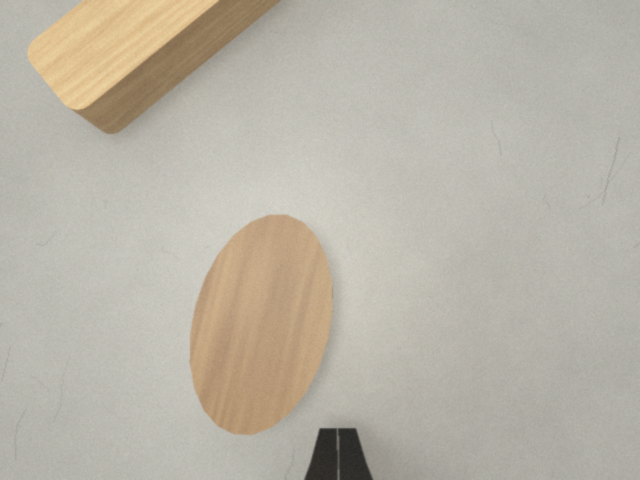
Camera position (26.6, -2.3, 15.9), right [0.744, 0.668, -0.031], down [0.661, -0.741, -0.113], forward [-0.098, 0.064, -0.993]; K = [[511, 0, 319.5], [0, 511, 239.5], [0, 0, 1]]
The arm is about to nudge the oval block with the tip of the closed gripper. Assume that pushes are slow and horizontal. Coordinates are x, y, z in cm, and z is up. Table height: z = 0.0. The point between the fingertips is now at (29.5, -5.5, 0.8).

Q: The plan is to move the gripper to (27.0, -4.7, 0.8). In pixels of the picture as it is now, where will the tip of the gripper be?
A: (290, 371)

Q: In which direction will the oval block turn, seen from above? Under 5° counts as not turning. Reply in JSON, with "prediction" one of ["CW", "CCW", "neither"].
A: {"prediction": "neither"}
